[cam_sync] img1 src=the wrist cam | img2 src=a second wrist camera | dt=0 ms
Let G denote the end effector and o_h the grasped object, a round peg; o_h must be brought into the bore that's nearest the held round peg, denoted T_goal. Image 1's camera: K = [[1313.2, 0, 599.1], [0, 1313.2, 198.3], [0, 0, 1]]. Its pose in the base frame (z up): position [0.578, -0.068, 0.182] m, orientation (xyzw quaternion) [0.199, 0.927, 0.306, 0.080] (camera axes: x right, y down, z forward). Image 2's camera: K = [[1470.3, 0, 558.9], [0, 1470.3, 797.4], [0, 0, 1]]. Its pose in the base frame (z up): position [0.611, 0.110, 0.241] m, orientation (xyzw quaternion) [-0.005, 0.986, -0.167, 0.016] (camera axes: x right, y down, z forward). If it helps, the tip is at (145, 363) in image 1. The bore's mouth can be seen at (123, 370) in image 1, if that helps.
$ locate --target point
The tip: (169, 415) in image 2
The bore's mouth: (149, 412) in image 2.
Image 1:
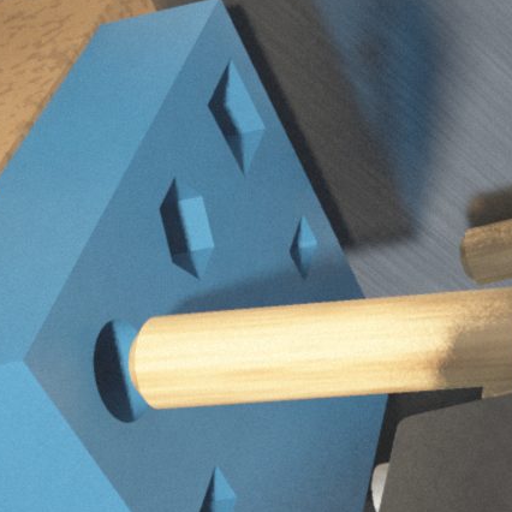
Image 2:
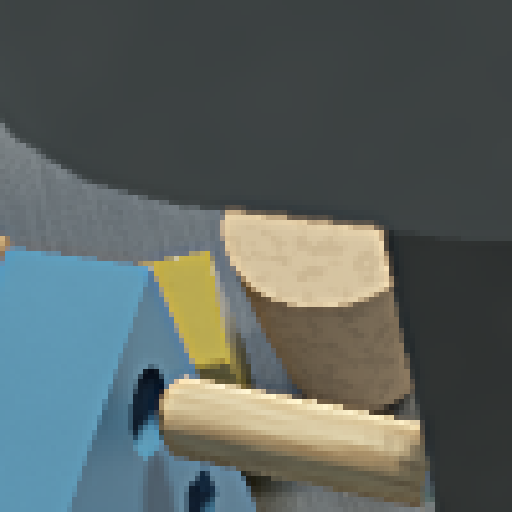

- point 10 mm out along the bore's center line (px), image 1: (206, 355)
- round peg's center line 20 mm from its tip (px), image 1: (316, 350)
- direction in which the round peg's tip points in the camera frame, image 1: [-0.98, 0.09, 0.16]
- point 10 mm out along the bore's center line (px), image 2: (223, 423)
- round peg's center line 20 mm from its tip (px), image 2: (313, 444)
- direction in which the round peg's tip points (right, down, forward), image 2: [-0.96, -0.23, 0.16]
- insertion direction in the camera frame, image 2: [-0.98, -0.17, 0.09]
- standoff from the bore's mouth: 3 mm
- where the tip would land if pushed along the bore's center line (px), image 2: (150, 412)
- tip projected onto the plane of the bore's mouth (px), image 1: (123, 367)

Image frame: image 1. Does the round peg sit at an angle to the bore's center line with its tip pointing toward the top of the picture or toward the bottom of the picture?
up

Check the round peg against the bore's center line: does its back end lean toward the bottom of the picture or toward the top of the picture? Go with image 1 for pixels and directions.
down
